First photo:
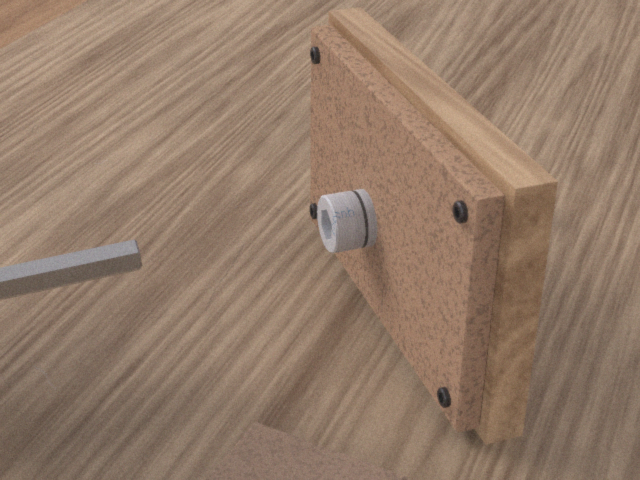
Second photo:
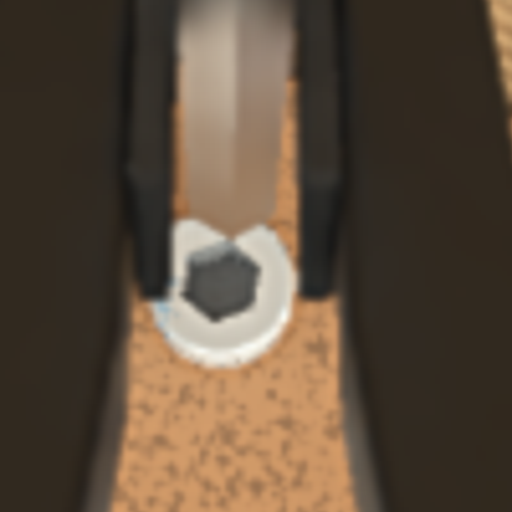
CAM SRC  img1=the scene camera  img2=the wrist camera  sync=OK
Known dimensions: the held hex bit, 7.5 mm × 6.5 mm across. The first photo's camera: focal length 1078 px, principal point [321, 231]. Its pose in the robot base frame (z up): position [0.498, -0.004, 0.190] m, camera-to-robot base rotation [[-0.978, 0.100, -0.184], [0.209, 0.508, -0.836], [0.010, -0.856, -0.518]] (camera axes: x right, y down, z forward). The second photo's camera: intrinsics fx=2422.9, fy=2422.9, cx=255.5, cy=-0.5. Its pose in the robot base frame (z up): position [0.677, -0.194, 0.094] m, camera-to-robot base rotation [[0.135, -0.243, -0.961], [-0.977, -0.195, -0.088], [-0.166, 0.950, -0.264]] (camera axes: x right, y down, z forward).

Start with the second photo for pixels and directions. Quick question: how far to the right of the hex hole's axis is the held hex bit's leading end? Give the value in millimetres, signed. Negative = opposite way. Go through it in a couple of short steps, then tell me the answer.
Tip at [231, 193], hex hole at [220, 280]
Gap along the axis ≈ 44.3 mm
Pushed straight in, it lands at [234, 282]
Its miss has a component of 14.3 px to the right
Scale that way ≈ 10.59 px/mm
Offset = 14.3 / 10.59 = 1.4 mm
Answer: +1.4
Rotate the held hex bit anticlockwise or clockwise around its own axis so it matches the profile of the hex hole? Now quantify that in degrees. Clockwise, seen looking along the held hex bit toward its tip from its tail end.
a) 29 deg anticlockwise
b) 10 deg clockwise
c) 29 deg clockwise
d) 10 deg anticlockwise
b
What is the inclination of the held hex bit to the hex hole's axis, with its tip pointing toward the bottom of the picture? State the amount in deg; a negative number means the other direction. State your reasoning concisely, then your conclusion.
Tip at [231, 193]
30 mm back along its center line: [234, 85]
If it were straight, that would be at [229, 106]
The difference has a component of 20.4 px toward the top of the picture
At about 15.0 px/mm, that's 20.4 / 15.0 = 1.4 mm
Its tail end leans asin(1.4 / 30) = 3° that way, so its tip points toward the bottom of the picture
Answer: +3
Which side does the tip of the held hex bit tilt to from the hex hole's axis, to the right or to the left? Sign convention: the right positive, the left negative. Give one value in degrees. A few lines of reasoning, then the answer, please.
Tip at [231, 193]
30 mm back along its center line: [234, 85]
If it were straight, that would be at [229, 106]
The difference has a component of 4.8 px to the right
At about 15.39 px/mm, that's 4.8 / 15.39 = 0.3 mm
Its tail end leans asin(0.3 / 30) = 1° that way, so its tip points to the left
Answer: -1
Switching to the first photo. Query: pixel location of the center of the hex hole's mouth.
[326, 224]
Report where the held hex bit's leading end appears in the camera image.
[139, 254]
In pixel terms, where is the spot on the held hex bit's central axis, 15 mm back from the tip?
[72, 268]
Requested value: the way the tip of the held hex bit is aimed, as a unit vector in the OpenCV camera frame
[0.94, -0.21, 0.27]
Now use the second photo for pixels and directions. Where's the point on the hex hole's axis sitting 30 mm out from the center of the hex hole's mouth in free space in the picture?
[216, 224]
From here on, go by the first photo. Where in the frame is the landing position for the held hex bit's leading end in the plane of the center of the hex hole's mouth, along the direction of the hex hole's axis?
[324, 222]
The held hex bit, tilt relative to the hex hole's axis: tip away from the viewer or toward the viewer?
toward
